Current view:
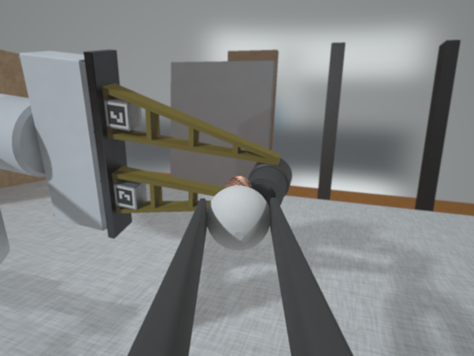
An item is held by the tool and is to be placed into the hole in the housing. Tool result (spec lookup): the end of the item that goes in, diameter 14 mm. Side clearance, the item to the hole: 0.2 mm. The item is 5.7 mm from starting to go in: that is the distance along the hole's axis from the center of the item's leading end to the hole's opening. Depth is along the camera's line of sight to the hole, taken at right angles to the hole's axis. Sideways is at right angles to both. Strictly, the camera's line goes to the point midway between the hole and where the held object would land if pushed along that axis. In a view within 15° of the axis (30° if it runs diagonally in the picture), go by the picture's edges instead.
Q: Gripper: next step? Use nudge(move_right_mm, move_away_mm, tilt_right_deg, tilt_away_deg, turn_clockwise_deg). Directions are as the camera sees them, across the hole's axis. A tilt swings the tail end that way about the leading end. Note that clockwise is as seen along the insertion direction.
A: nudge(14.0, 0.8, -14, 7, 0)
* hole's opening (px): [262, 195]
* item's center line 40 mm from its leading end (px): [238, 229]
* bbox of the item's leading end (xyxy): [225, 175, 250, 198]
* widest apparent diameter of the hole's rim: 27 px
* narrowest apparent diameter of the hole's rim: 23 px
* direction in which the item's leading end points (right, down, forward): [0.00, -0.42, 0.91]
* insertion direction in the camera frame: [0.28, -0.41, 0.87]
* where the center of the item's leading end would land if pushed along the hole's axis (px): [240, 182]
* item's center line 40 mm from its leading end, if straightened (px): [212, 227]
